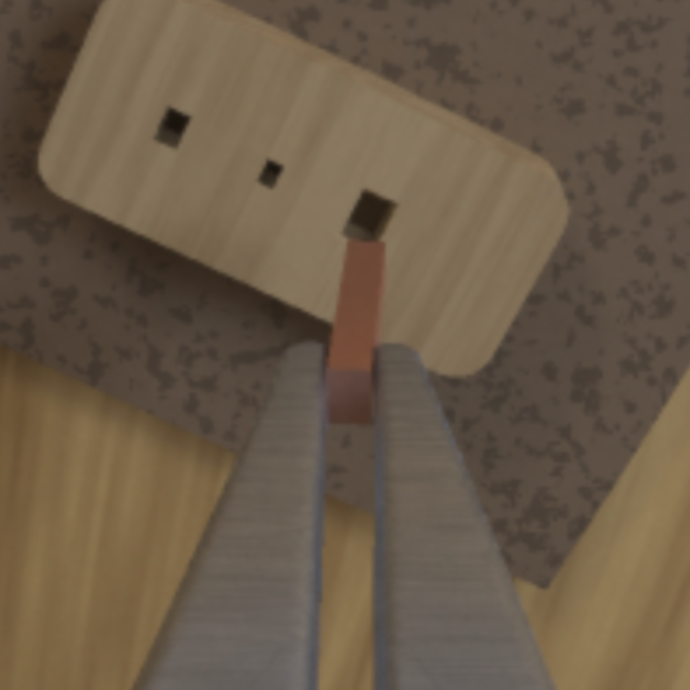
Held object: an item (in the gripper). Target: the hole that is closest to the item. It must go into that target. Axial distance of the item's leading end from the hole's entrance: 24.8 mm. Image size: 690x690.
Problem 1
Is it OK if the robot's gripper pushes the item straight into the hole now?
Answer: Not yet. Tilt the item's tail end 11° to the near side, pivoting on its tip. Twist it 25° clockwise, as seen from its tail end. Shift the item 1.1 mm to the far side. Then slide it straight in.
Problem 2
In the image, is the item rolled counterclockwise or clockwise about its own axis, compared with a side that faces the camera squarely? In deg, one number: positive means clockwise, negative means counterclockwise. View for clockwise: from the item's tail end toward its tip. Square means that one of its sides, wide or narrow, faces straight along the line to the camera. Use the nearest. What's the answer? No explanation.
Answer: -6
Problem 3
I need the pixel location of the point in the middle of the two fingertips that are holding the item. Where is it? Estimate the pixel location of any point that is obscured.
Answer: [351, 354]
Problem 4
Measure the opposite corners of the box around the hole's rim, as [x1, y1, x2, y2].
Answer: [340, 189, 396, 251]
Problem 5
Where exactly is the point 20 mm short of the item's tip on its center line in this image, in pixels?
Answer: [355, 345]
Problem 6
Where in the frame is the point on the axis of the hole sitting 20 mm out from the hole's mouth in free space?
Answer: [364, 262]
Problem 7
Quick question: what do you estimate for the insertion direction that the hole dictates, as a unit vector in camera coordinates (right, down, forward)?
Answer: [0.06, -0.37, 0.93]
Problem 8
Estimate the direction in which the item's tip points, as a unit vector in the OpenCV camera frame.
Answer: [0.09, -0.54, 0.84]
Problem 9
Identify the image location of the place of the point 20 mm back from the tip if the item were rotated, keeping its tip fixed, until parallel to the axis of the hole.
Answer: [361, 318]
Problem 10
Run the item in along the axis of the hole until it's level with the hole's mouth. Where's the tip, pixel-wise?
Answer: [370, 214]
